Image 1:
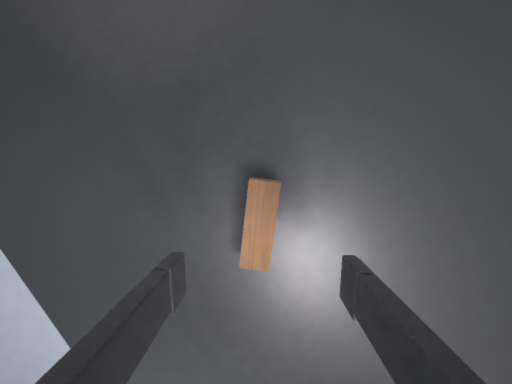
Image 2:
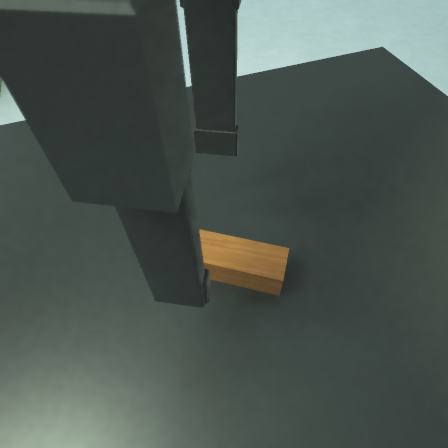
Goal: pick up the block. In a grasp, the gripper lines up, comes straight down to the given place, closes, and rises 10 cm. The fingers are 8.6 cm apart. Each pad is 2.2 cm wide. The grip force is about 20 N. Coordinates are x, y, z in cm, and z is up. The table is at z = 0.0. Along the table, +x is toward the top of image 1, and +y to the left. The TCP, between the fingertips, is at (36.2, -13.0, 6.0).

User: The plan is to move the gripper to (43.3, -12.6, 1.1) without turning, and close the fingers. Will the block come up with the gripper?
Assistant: No.

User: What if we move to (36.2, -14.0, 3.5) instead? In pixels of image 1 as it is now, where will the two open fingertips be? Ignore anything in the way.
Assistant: (213, 253) and (341, 256)

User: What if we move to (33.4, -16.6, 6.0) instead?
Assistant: (250, 320) and (402, 324)

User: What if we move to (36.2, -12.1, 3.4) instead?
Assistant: (187, 252) and (312, 255)

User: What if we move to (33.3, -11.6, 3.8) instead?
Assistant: (180, 295) and (304, 298)

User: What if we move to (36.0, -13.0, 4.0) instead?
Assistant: (197, 259) and (328, 261)

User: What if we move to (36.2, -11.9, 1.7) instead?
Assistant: (193, 243) and (305, 244)

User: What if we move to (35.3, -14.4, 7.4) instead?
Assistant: (203, 305) and (379, 310)

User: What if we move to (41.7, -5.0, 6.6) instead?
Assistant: (19, 175) and (187, 176)
